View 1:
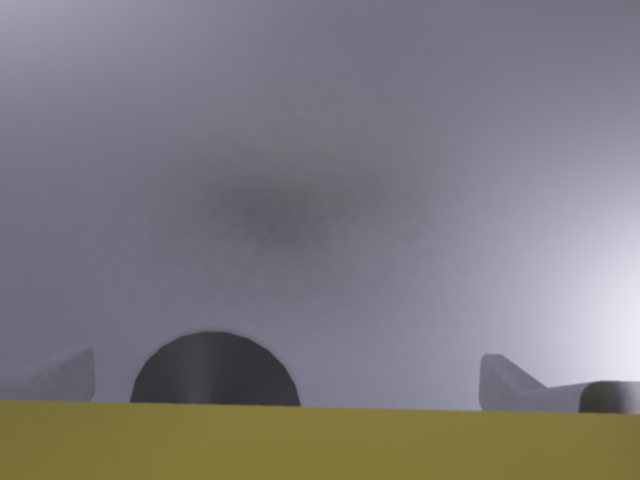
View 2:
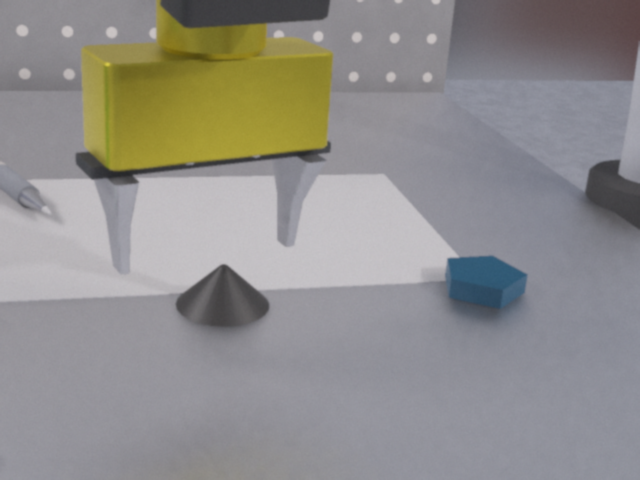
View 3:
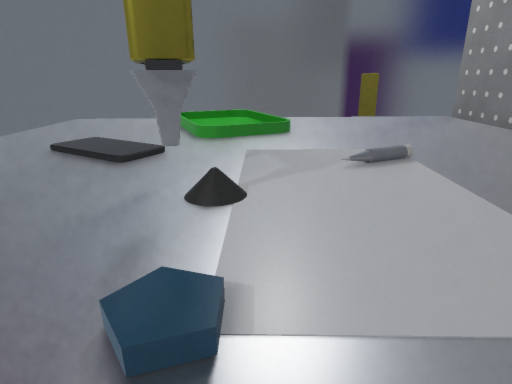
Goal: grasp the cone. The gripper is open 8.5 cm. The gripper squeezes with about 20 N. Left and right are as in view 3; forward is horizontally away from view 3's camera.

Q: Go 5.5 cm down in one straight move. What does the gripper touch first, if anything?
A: The table
